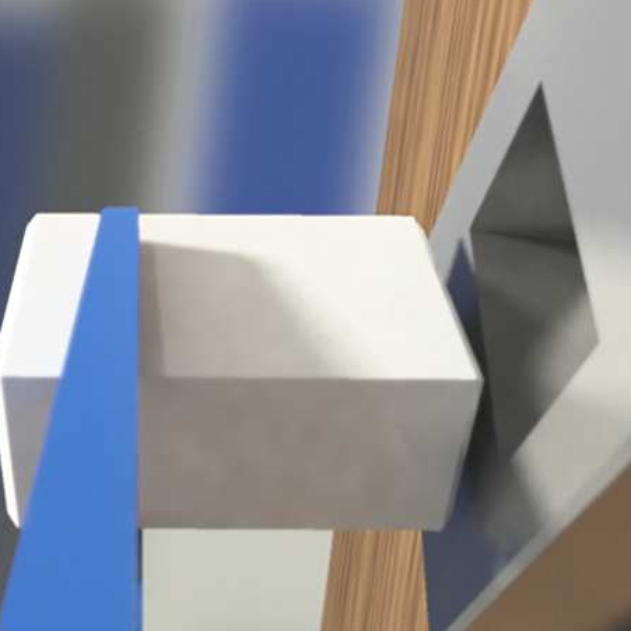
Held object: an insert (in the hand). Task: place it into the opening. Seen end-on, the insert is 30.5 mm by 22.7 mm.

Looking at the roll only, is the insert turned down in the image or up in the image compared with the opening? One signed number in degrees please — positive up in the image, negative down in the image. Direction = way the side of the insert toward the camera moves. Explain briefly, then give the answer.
Across its tip, its midline runs from x=423, y=425 to x=449, y=296
Matched to the opening, that would run from x=419, y=405 to x=455, y=316
So it's rolled about 18° up in the image
Answer: 18

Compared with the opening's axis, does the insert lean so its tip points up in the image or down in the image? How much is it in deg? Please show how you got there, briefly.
Tip at x=436, y=364
50 mm back along its center line: x=19, y=361
If it were straight, that would be at x=23, y=314
The difference has a component of 47.2 px down in the image
At about 8.39 px/mm, that's 47.2 / 8.39 = 5.6 mm
Its rear end leans asin(5.6 / 50) = 6° that way, so its tip points up in the image
Answer: 6° up

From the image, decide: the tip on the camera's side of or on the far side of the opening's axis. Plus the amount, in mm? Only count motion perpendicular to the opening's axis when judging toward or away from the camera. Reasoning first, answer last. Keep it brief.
Tip at x=436, y=364, opening at x=521, y=273
Gap along the axis ≈ 3.1 mm
Pushed straight in, it lands at x=461, y=367
Its miss has a component of 50.0 px away from the camera
Scale that way ≈ 2.97 px/mm
Offset = 50.0 / 2.97 = 16.8 mm
Answer: 16.8 mm to the far side

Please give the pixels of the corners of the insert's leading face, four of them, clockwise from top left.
x=423, y=229, x=483, y=379, x=451, y=514, x=401, y=352

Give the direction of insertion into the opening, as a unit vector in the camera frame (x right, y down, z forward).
[0.99, 0.12, -0.01]

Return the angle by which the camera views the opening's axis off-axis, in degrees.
70

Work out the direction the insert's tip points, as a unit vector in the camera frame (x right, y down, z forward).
[1.00, 0.01, 0.00]

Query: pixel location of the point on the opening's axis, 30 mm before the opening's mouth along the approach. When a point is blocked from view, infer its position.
x=232, y=239
